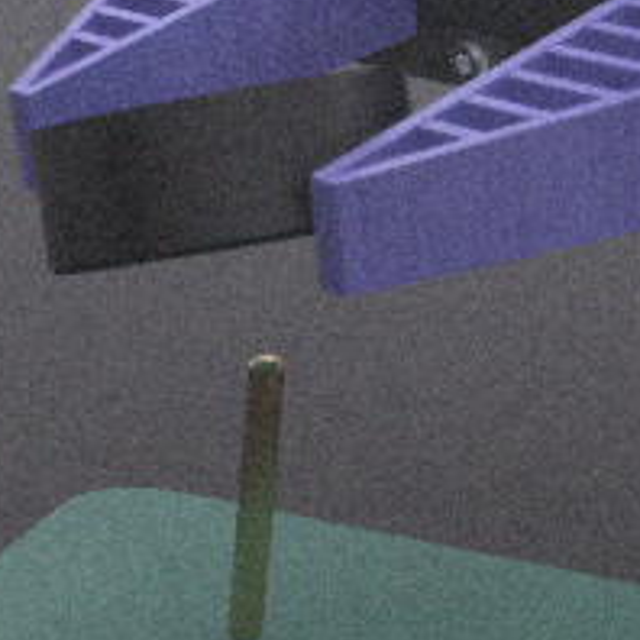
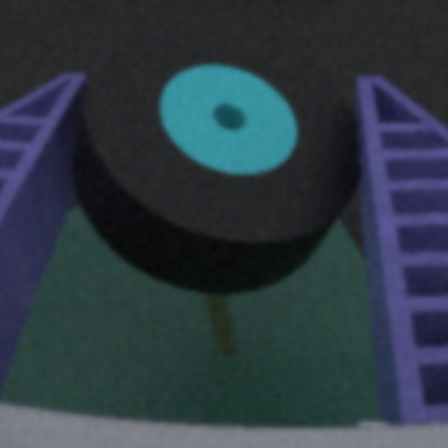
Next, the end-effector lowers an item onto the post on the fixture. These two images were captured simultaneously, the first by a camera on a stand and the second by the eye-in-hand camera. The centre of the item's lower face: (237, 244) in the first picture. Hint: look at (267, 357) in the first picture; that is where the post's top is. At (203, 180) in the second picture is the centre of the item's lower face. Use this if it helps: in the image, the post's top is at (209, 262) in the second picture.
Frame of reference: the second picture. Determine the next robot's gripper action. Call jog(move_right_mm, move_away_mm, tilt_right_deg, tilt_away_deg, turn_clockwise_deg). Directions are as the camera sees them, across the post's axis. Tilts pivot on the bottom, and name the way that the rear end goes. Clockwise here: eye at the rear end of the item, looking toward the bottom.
jog(-1.3, -6.0, -19, 5, 0)
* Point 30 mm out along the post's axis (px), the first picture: (291, 79)
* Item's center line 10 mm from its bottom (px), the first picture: (221, 148)
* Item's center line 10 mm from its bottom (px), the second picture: (220, 139)
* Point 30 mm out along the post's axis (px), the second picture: (186, 136)
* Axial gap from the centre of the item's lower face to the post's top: 13.4 mm
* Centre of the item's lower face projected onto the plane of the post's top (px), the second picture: (211, 230)
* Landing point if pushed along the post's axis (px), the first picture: (228, 368)
